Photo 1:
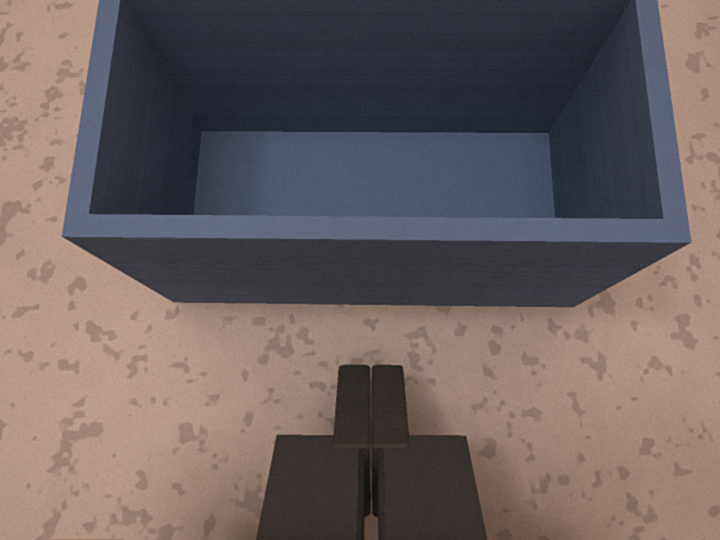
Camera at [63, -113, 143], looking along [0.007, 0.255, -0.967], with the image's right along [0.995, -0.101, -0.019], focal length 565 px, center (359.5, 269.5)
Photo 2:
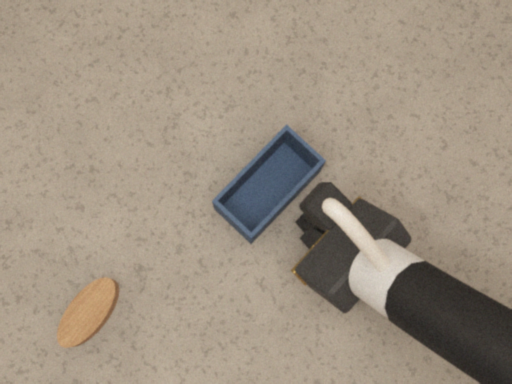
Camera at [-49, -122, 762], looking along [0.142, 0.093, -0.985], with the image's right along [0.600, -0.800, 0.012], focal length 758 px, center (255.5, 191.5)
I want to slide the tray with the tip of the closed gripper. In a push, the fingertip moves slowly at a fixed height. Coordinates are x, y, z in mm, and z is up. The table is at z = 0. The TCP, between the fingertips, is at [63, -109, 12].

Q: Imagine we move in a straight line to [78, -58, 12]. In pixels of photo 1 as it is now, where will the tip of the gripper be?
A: [409, 187]

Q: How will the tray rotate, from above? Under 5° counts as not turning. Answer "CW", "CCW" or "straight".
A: CCW
